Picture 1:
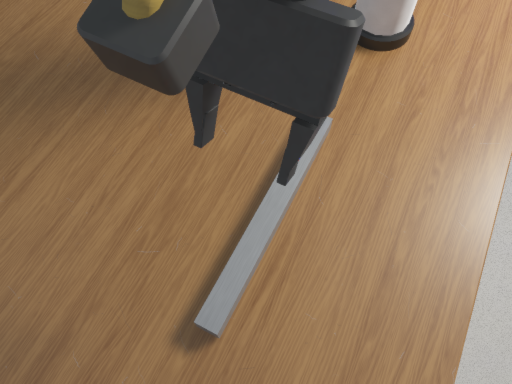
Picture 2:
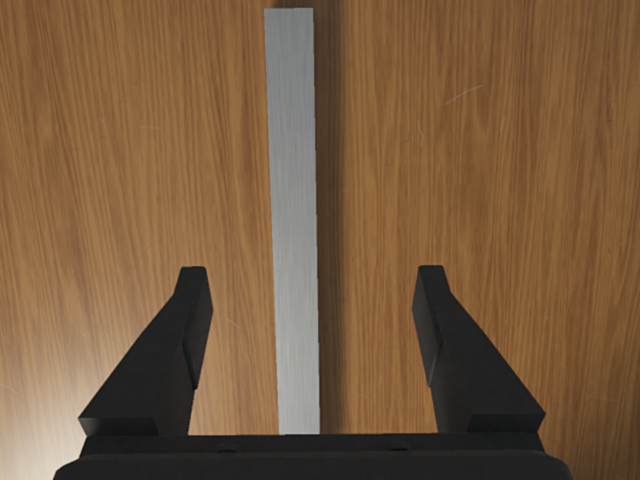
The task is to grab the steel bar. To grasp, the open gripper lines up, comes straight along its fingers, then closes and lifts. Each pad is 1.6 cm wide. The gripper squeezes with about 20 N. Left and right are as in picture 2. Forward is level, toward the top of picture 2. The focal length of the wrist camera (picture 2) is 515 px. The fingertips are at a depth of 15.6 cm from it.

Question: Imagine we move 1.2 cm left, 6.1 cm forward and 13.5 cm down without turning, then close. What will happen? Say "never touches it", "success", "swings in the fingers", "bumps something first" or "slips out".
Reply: swings in the fingers

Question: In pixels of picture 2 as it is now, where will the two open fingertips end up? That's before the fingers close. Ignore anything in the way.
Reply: (231, 97) and (348, 97)

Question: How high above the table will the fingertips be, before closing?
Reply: 1.8 cm
